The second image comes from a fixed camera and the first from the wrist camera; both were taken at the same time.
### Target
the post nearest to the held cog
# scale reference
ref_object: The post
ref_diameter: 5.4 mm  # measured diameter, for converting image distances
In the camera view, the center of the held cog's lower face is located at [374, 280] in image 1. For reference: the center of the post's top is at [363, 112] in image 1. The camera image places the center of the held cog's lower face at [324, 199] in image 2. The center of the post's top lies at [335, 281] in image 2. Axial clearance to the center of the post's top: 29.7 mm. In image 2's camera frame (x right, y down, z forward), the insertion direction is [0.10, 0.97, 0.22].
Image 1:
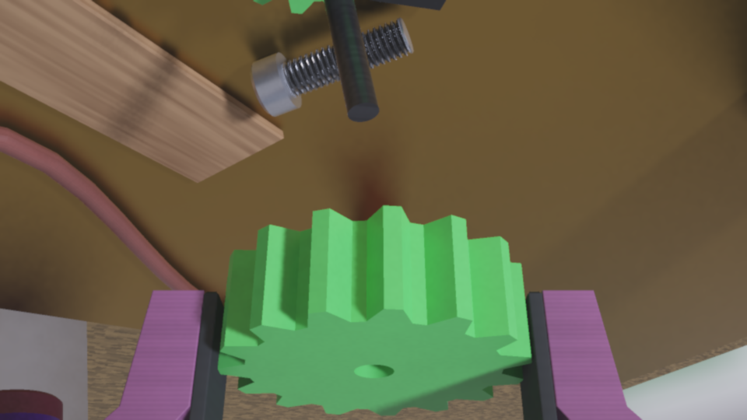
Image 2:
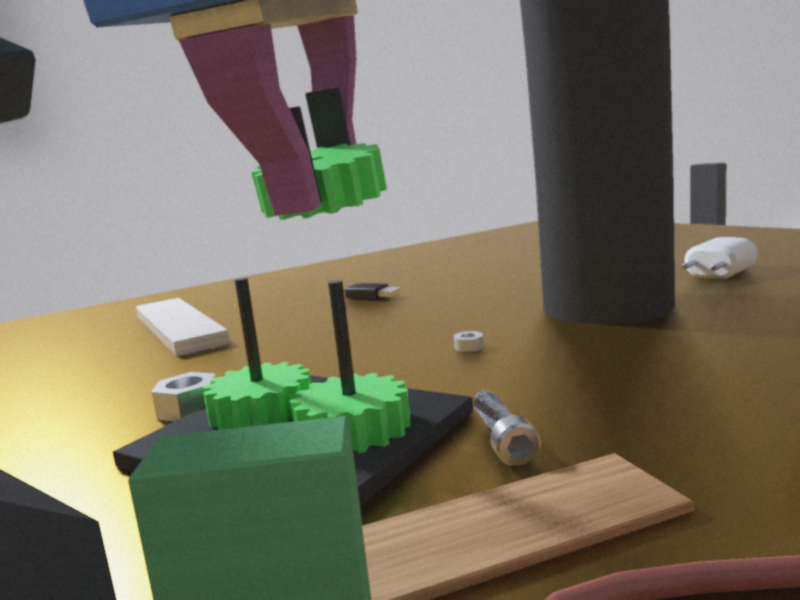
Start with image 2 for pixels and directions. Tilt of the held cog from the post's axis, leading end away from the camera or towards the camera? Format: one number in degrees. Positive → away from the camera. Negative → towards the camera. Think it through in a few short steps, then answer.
If it were straight, the held cog would be seen about 87° from end-on
It's seen about 77° from end-on
Its tail end leans 87 - 77 = 10° towards the camera, so its leading end points away from the camera
=> 10

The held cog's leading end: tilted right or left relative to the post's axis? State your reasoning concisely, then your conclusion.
Leading end at [324, 199]
10 mm back along its center line: [318, 170]
If it were straight, that would be at [321, 169]
The difference has a component of 2.8 px left
At about 2.97 px/mm, that's 2.8 / 2.97 = 0.9 mm
Its tail end leans asin(0.9 / 10) = 5° that way, so its leading end points right
=> Right

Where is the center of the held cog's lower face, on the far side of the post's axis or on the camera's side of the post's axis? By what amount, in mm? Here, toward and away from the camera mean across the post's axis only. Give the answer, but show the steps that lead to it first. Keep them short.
Image 2: leading end at [324, 199], post at [335, 281]
Image 1: leading end at [374, 280], post at [363, 112]
Let g be the gap along the axis, d the offset away from image 2's camera, and s the offset to the right in image 2
s ≈ 0.0 mm
In image 2 it looks 28.5 mm out along the axis: 0.98 g + 0.18 d = 28.5
In image 1 it looks -3.9 mm across the axis (right is positive): 0.98 d + 0.19 s = -3.9
Solving: g = 29.8 mm, d = -4.0 mm
=> Camera's side, 4.0 mm
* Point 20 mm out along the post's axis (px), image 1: [386, 216]
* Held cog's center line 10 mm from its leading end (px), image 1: [374, 343]
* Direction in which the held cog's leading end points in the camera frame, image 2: [0.17, 0.91, 0.39]
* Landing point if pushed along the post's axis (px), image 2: [335, 283]
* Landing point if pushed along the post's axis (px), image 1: [341, 120]

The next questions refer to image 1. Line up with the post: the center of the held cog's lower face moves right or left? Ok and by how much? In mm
Right, 3.9 mm

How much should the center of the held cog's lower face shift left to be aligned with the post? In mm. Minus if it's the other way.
-3.9
